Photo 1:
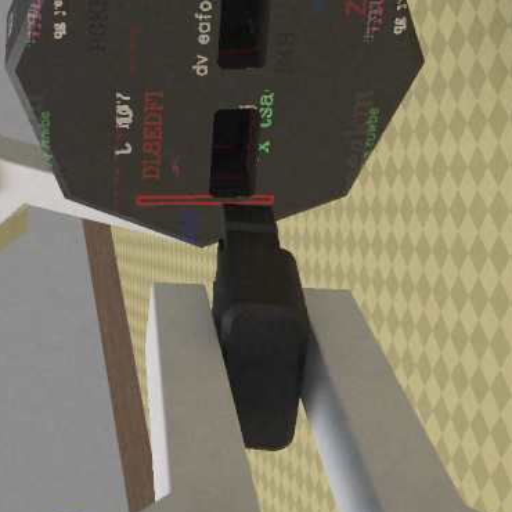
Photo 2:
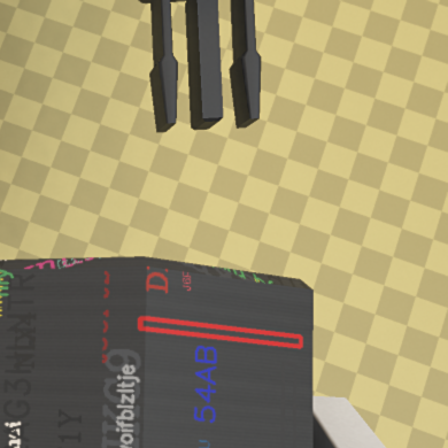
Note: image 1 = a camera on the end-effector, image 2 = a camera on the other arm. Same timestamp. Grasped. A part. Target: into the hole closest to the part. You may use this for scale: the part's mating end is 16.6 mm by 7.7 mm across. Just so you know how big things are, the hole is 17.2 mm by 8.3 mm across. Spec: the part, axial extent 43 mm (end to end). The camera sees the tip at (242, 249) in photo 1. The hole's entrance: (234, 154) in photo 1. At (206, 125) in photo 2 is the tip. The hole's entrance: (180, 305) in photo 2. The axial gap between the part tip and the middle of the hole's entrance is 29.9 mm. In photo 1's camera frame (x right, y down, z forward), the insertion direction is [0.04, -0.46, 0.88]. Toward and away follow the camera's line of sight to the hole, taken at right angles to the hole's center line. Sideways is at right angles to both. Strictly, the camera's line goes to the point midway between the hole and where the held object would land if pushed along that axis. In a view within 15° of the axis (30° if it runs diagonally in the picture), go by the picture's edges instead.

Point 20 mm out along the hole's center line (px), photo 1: (252, 204)
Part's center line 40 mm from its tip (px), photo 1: (257, 370)
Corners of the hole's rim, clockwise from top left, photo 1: (214, 109), (262, 108), (254, 197), (208, 198)
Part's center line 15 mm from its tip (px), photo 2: (202, 36)
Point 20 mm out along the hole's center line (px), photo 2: (183, 187)
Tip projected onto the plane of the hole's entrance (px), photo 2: (203, 303)
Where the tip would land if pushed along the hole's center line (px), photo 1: (216, 169)
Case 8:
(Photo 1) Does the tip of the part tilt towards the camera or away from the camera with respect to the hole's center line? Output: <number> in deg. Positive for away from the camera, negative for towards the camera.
7
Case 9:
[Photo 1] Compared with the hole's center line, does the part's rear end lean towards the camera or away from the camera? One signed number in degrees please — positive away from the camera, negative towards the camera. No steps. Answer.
-7
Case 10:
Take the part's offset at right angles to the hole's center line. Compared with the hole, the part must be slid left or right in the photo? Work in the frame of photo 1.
Right
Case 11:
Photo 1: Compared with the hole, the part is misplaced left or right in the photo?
Left
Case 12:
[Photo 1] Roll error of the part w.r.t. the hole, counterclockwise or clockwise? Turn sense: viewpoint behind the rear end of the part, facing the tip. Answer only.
Clockwise
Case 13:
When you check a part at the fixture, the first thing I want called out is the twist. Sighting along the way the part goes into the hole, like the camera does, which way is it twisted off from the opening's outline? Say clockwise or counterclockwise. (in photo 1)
clockwise
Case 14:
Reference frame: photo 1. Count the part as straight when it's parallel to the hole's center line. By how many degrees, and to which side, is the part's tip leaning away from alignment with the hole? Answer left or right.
4 degrees, right
